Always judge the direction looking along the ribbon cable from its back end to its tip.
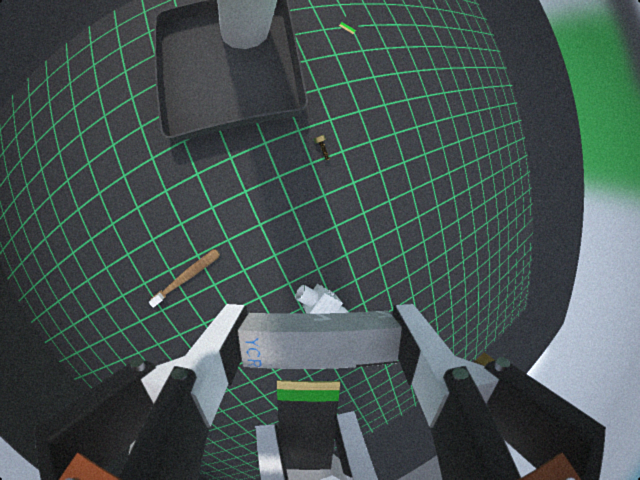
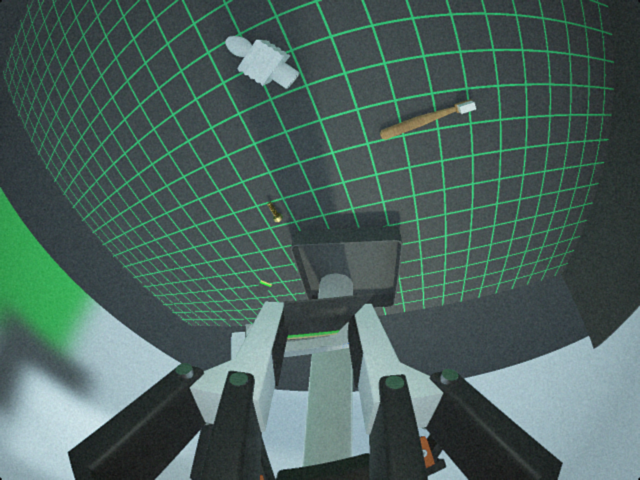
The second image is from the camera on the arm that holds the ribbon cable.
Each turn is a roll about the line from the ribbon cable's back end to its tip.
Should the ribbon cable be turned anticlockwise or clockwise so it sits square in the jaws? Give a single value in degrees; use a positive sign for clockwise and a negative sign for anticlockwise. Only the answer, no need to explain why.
9
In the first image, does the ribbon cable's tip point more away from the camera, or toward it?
toward
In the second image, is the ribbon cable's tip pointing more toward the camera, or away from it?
away
